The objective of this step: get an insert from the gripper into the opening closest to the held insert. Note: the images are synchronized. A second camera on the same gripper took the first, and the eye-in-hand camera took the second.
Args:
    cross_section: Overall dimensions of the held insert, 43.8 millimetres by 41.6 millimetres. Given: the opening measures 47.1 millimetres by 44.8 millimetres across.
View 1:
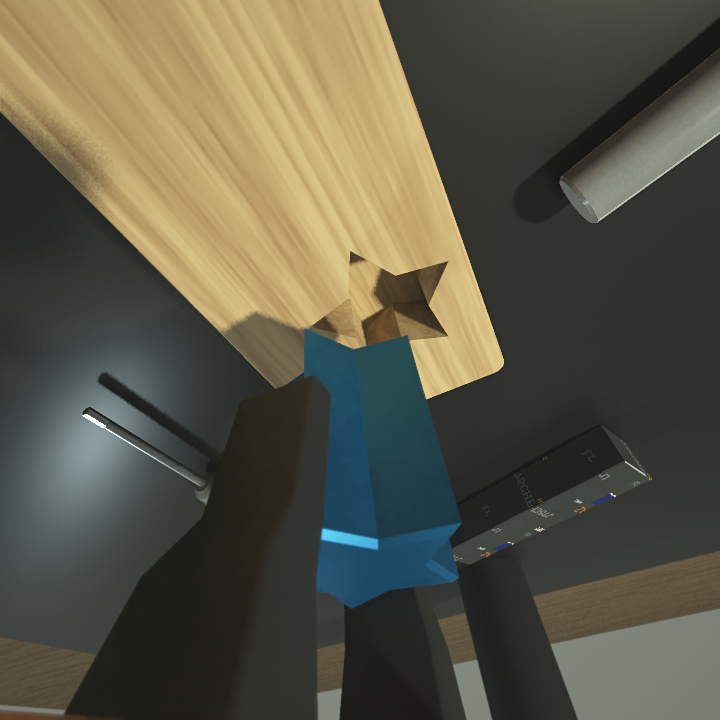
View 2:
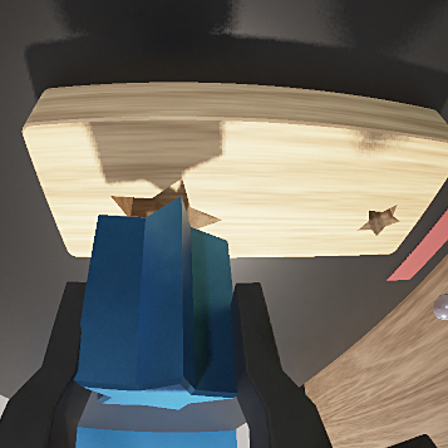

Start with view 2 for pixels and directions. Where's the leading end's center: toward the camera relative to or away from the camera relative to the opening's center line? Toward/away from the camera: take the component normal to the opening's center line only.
toward

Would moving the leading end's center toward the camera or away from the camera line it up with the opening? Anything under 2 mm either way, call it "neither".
away

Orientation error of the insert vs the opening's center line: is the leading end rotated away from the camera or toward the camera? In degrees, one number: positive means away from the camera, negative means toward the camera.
0

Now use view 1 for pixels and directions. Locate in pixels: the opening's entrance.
(386, 313)

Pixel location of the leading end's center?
(346, 379)

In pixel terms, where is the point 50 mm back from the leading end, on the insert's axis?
(364, 556)

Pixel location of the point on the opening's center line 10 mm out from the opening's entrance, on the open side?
(390, 332)

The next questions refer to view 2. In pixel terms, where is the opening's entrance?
(163, 219)

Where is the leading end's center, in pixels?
(159, 237)

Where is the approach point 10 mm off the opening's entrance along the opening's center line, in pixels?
(162, 239)

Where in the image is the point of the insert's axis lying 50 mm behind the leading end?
(155, 387)

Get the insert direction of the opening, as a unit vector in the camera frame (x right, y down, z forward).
[0.00, -0.78, 0.63]

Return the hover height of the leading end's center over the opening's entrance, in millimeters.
21.2 mm

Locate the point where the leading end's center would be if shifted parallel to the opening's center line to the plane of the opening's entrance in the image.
(161, 192)

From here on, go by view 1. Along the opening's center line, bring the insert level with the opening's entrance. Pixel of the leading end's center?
(342, 333)

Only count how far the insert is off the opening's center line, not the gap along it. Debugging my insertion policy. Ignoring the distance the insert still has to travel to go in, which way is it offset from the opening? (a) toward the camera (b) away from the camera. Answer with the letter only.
b
